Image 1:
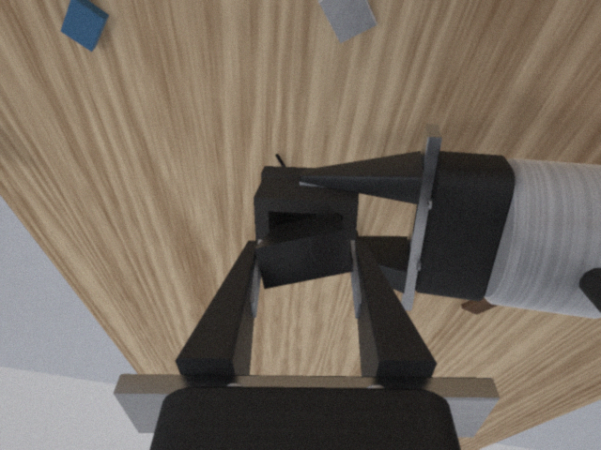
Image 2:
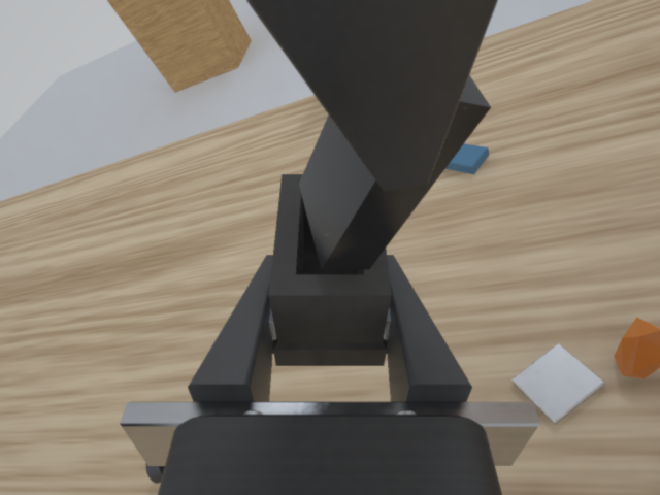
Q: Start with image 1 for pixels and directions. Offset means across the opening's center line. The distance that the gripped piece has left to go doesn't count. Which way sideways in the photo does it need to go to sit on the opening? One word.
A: left
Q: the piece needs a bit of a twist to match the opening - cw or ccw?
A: cw
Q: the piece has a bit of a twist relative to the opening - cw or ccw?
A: ccw
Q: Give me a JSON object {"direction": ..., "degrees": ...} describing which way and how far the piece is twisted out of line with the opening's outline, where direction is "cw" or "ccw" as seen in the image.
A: {"direction": "ccw", "degrees": 15}
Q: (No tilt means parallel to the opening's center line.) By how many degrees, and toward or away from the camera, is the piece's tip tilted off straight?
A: 20 degrees, away from the camera.
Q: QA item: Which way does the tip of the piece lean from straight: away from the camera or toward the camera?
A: The tip leans 20° away from the camera.
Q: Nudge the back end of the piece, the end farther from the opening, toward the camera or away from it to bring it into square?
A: Away from it
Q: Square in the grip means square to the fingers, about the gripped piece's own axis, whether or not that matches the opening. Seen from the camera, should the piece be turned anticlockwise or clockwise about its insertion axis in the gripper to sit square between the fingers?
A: Clockwise
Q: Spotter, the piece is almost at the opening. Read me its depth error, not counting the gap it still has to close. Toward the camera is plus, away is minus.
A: +1.2 mm
